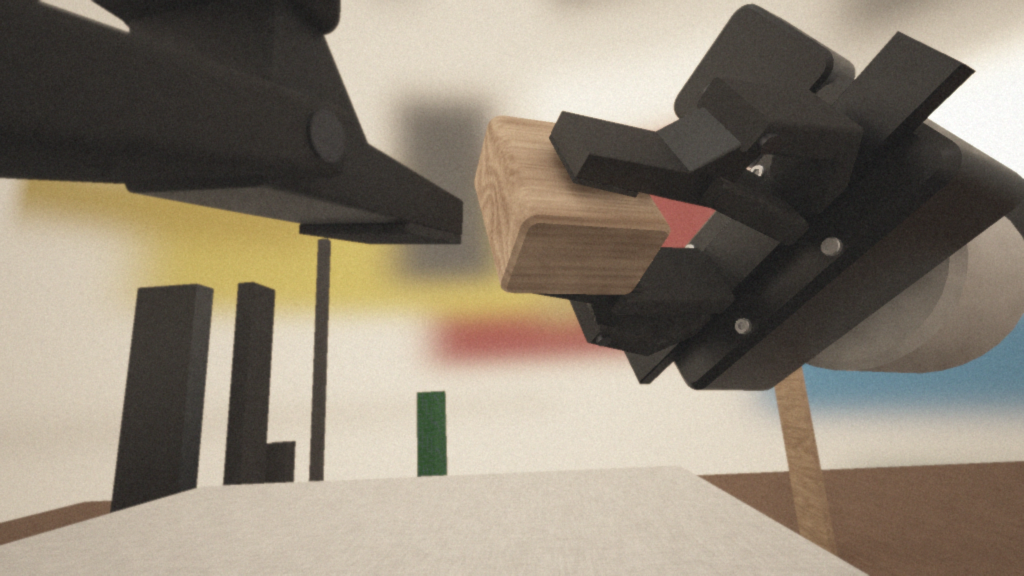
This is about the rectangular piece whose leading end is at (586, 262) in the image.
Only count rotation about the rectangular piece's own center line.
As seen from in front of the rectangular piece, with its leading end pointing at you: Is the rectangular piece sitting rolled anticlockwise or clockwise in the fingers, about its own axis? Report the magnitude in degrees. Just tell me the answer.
anticlockwise, 9°

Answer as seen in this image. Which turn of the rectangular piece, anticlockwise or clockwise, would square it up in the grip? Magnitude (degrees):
clockwise, 9°
